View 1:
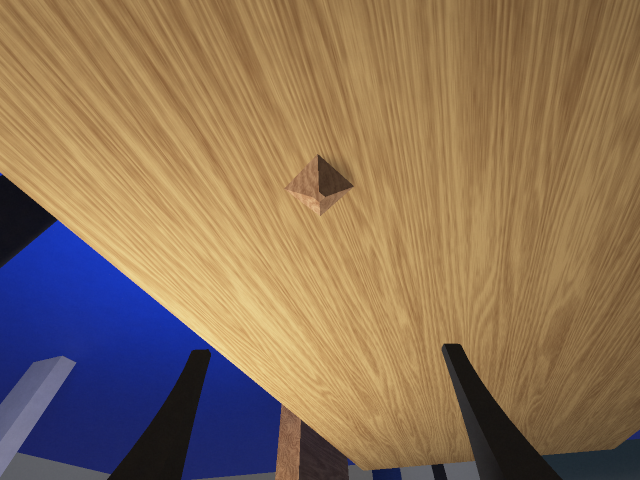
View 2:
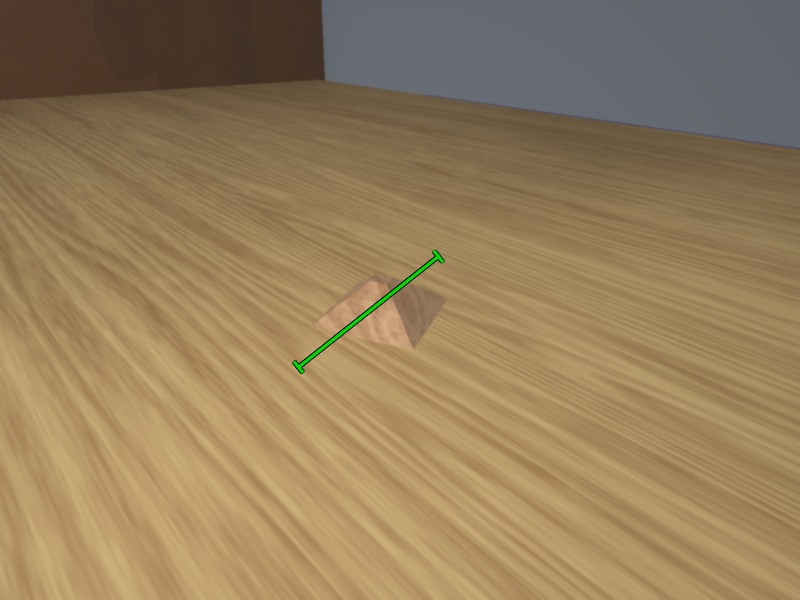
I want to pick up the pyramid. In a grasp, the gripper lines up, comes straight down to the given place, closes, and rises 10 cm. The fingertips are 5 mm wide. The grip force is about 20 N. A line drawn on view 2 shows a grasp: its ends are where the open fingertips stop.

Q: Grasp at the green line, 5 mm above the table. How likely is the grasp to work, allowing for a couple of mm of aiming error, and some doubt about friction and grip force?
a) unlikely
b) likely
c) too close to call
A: a
